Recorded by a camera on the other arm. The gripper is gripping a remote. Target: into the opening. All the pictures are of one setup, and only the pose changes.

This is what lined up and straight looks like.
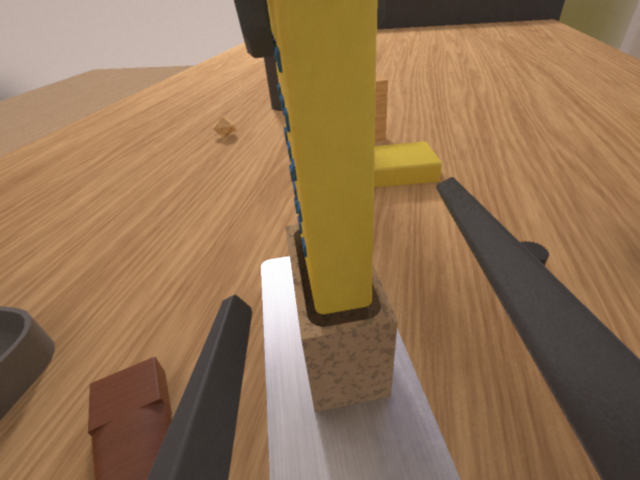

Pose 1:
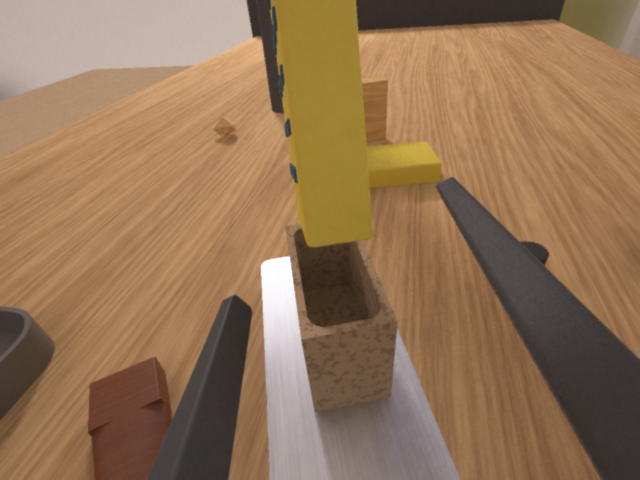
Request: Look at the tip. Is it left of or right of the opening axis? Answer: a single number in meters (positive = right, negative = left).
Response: 0.0002
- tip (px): (328, 224)

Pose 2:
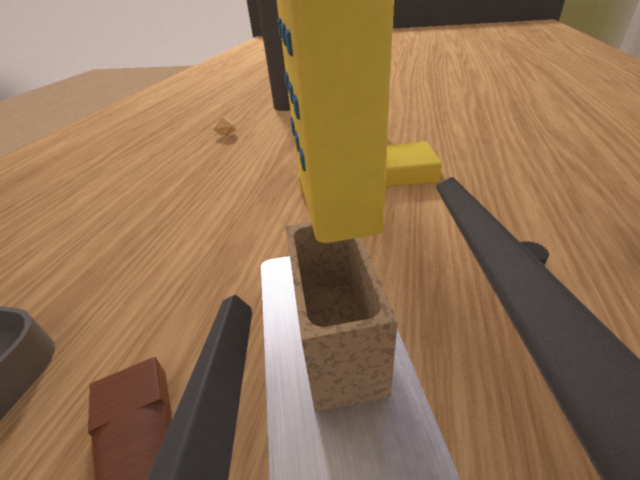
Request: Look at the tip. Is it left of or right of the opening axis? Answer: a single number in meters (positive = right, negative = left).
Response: 0.0024
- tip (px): (334, 193)

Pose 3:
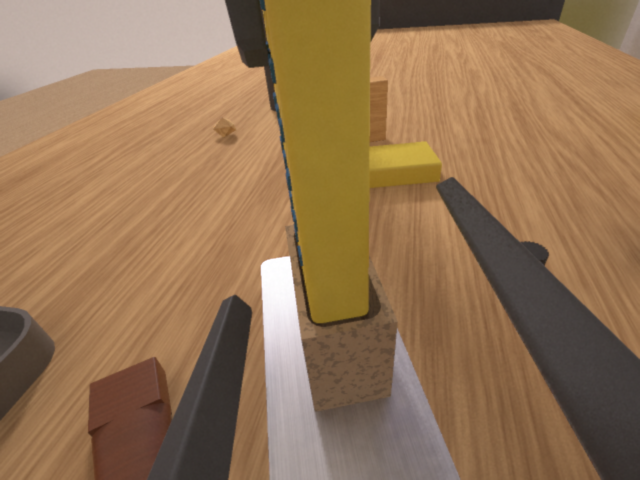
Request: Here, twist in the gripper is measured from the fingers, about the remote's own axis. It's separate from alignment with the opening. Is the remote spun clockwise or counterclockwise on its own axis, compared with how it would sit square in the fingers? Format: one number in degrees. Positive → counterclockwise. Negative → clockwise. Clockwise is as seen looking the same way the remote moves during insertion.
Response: 0
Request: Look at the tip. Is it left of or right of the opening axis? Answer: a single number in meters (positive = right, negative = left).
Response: -0.0013
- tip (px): (328, 268)

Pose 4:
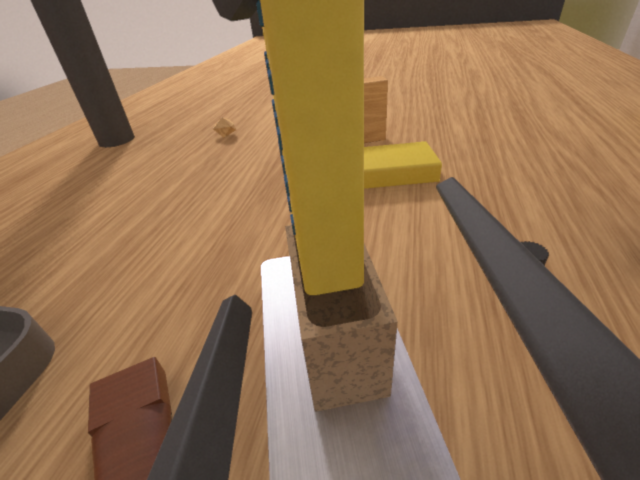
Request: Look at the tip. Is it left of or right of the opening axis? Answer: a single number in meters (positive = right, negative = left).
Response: -0.0023
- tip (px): (322, 243)

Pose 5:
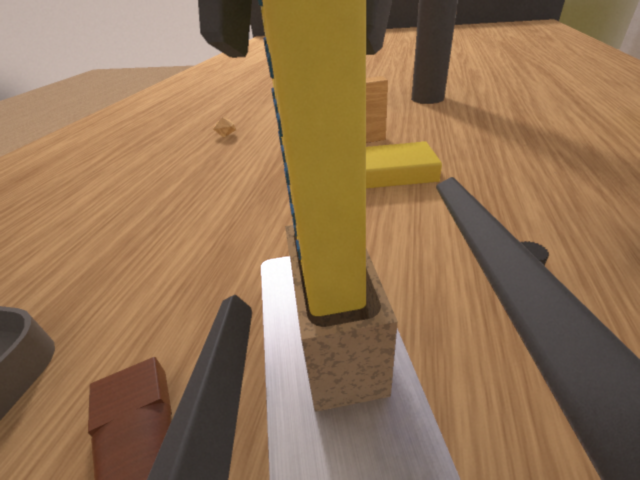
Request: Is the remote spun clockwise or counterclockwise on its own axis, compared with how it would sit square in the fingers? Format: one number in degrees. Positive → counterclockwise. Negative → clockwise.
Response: 28
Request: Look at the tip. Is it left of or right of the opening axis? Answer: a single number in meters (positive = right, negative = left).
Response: -0.0017
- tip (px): (326, 263)

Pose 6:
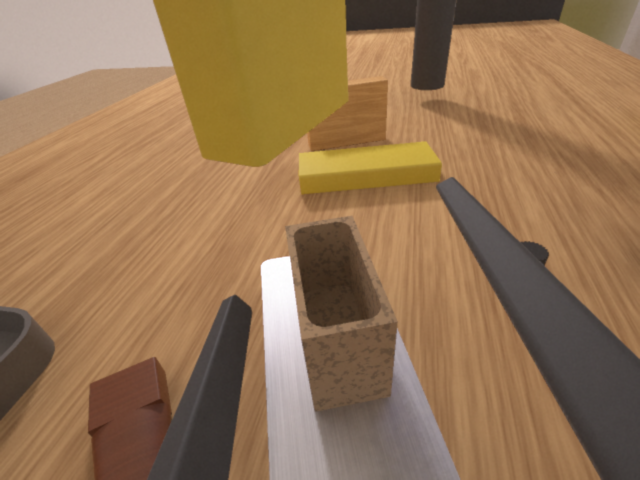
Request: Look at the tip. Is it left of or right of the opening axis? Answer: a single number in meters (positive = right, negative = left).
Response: -0.0090
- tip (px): (284, 125)

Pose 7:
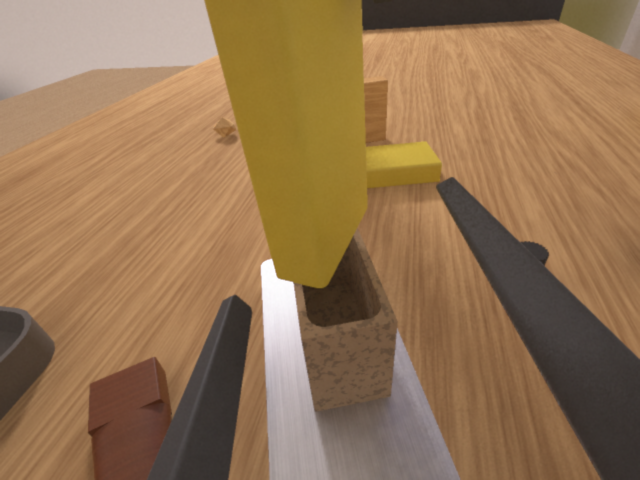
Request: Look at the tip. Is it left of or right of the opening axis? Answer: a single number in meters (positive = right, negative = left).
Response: -0.0010
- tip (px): (326, 238)
